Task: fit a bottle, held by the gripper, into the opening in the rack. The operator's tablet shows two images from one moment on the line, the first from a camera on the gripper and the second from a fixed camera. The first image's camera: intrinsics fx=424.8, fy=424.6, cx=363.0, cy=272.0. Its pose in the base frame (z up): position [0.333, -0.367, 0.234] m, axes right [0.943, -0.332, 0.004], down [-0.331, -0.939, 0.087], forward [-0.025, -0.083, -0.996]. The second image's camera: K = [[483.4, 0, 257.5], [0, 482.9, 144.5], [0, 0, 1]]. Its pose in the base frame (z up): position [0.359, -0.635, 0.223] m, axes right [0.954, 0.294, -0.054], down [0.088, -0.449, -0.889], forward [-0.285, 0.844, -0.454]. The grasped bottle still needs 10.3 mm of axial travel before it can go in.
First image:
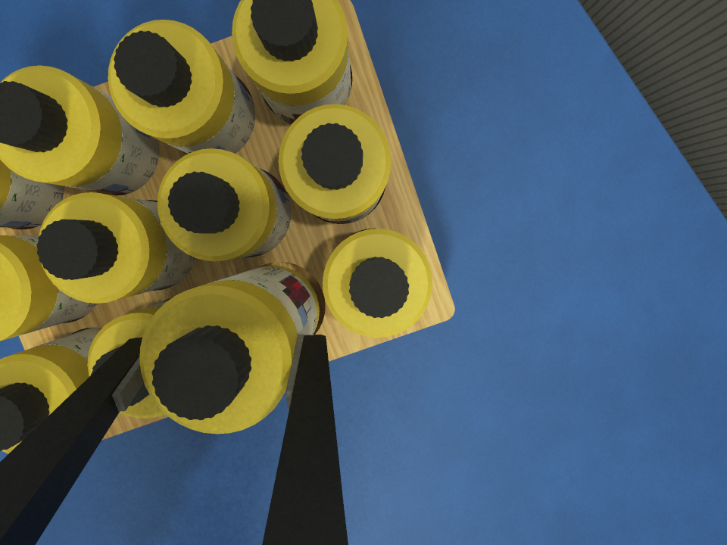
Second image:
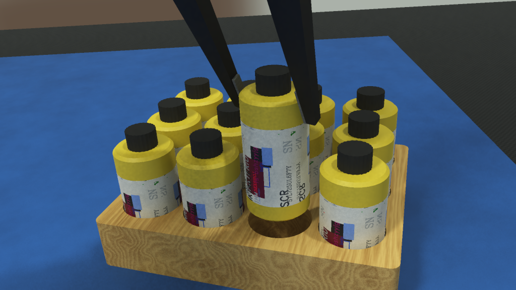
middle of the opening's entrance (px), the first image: (280, 306)
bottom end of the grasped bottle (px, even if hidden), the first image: (274, 310)
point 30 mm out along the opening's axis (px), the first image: (266, 318)
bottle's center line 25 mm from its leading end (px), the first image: (261, 321)
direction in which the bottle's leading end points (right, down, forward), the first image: [0.00, -0.09, 1.00]
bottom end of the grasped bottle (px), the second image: (278, 204)
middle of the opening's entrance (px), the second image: (280, 218)
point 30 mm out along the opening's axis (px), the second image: (278, 178)
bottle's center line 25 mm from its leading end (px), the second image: (277, 171)
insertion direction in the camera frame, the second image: [0.05, 0.89, 0.45]
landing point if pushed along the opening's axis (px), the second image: (278, 217)
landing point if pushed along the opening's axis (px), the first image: (279, 306)
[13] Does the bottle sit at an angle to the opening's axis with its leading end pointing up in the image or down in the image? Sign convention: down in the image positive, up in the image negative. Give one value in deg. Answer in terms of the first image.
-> 0
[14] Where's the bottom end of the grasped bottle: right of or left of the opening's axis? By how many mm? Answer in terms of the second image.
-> 0.7 mm left
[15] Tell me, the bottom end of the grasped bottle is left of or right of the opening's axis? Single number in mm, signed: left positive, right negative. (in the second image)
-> 0.7
